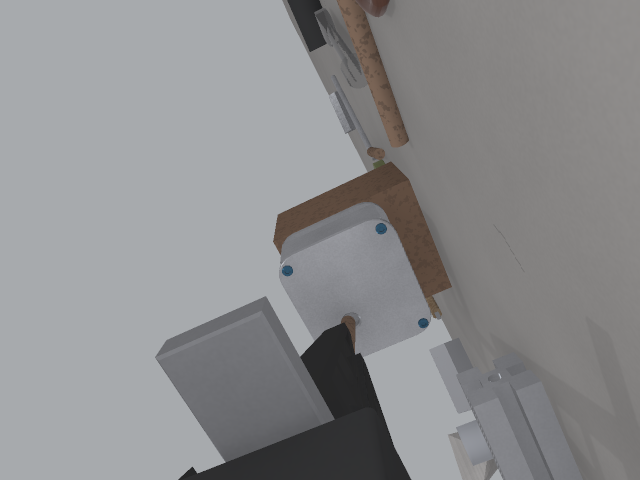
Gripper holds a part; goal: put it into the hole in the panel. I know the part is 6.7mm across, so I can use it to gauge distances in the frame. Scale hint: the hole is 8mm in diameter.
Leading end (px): x=348, y=322
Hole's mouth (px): x=351, y=321
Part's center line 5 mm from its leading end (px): x=347, y=326
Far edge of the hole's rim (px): x=352, y=328
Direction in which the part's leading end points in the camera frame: [0.08, -0.13, 0.99]
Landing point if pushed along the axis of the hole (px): x=347, y=321
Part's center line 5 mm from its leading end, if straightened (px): x=349, y=328
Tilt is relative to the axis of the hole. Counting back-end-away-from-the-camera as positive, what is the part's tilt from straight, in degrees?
-15 degrees
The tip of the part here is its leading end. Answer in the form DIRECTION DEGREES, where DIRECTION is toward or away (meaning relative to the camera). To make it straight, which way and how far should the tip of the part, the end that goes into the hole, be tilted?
toward 15
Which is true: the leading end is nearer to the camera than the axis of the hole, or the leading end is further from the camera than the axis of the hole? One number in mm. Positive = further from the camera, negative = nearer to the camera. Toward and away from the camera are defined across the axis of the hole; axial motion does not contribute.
-0.4
